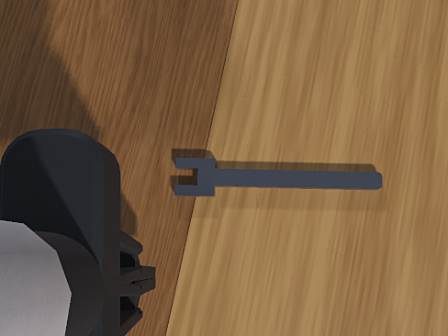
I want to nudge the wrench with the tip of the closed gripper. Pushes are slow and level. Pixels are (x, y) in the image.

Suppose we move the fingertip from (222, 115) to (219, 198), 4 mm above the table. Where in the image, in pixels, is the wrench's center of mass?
(268, 179)

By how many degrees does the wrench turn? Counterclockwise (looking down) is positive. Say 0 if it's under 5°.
24
